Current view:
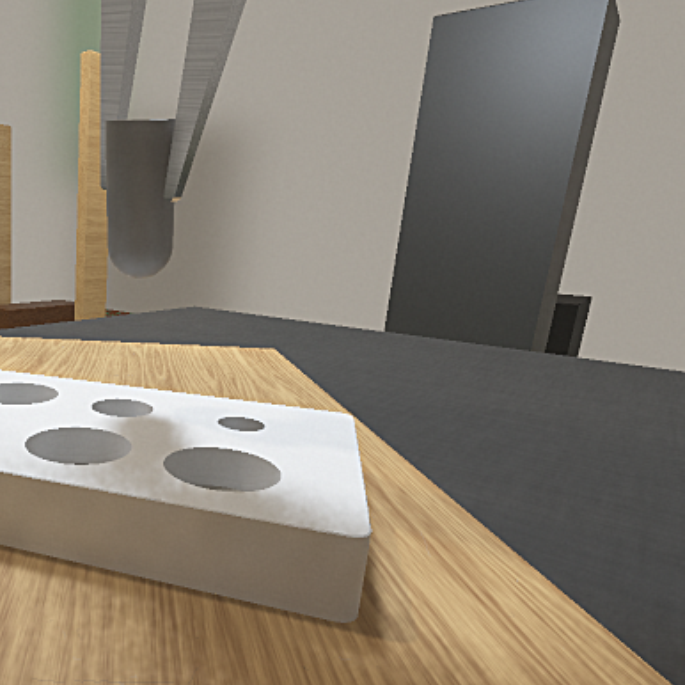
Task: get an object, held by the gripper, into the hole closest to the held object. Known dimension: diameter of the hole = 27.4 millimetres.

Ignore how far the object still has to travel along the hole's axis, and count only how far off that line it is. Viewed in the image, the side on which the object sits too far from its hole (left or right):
Right
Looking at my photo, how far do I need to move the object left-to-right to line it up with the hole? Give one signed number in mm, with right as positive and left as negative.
-5 mm
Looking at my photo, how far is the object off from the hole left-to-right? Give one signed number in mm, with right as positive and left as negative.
+5 mm
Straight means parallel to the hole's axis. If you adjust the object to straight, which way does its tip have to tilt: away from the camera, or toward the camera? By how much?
Toward the camera, 10 degrees
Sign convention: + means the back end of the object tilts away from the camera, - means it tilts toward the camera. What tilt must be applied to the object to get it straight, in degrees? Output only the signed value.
+10
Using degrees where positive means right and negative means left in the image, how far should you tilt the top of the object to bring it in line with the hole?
3°
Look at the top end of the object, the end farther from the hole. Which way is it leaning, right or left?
Left
